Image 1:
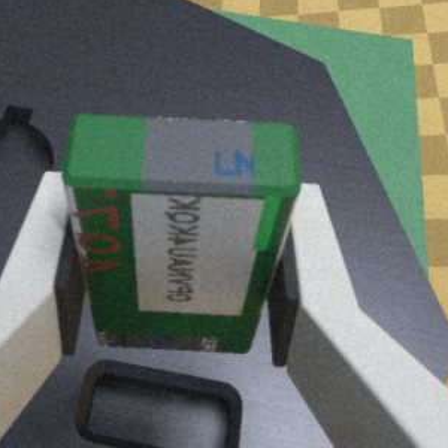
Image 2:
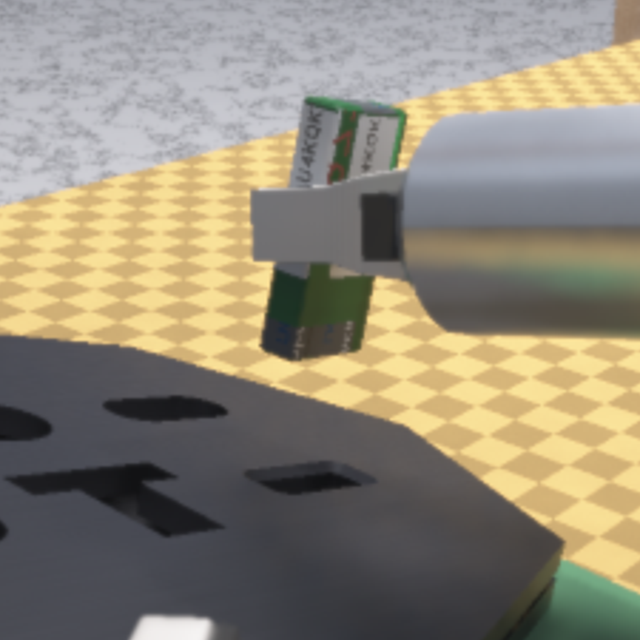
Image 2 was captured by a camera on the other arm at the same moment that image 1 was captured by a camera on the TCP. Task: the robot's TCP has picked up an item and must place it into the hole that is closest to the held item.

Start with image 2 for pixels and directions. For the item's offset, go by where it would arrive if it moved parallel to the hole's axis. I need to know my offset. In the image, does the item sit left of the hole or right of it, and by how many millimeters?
Left of it, 5.2 mm
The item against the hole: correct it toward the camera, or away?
toward the camera
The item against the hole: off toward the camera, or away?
away
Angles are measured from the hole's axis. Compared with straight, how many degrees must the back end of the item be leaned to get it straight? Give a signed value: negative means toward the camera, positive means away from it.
+2°
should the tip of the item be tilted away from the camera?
no
